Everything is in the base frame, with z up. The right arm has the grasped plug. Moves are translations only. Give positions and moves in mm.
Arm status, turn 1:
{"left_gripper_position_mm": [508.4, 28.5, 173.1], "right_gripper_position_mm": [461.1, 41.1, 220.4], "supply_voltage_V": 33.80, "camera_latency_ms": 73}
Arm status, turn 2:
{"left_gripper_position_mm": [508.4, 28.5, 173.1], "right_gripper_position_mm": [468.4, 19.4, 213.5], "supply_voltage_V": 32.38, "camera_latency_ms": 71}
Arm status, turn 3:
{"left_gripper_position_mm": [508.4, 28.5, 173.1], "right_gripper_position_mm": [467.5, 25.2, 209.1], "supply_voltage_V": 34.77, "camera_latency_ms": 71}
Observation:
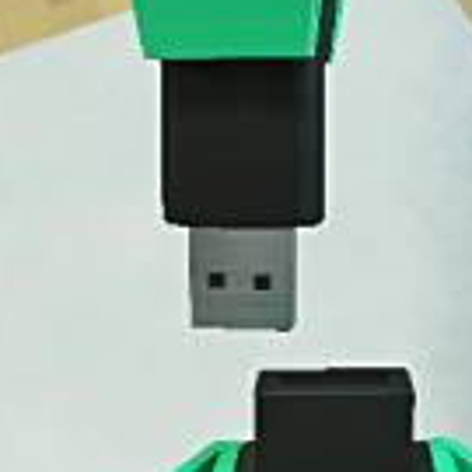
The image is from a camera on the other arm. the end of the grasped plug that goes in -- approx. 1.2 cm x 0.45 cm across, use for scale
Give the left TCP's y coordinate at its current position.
28.5

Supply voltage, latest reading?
34.77 V

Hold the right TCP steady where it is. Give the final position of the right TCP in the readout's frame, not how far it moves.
[467.5, 25.2, 209.1]

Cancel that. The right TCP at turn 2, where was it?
[468.4, 19.4, 213.5]
